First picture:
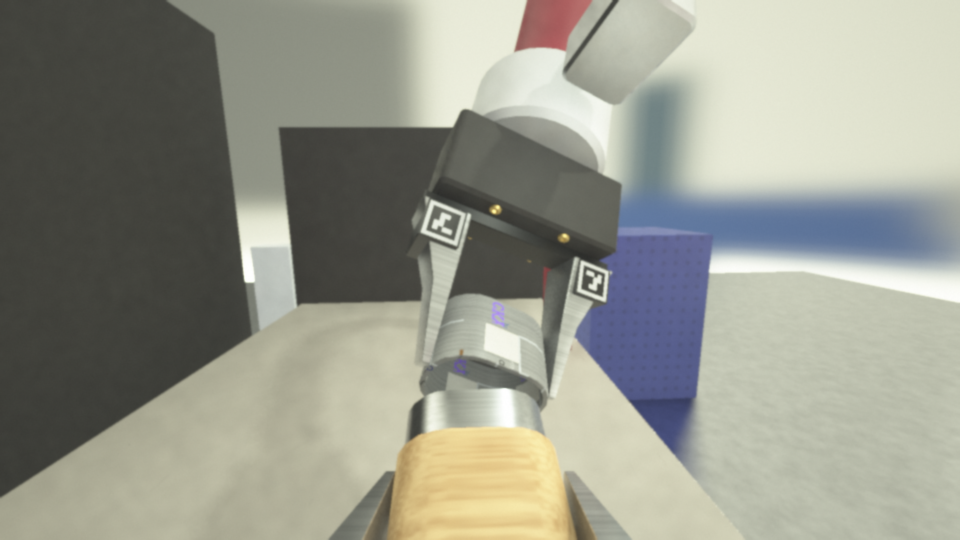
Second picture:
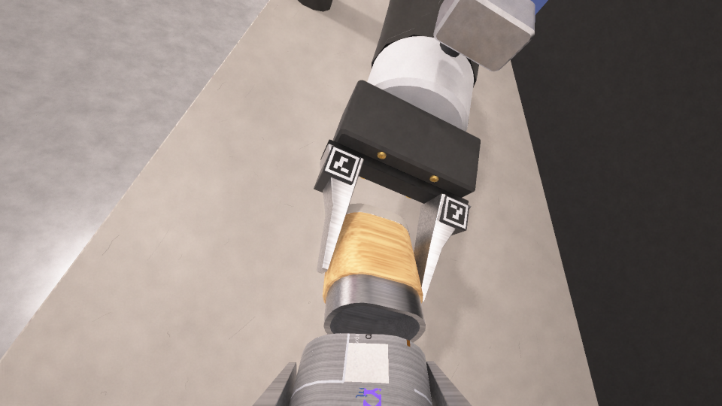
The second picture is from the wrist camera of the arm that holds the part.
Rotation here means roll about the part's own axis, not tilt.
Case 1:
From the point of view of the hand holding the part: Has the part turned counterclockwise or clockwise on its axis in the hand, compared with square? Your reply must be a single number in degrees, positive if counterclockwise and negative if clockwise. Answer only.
+3
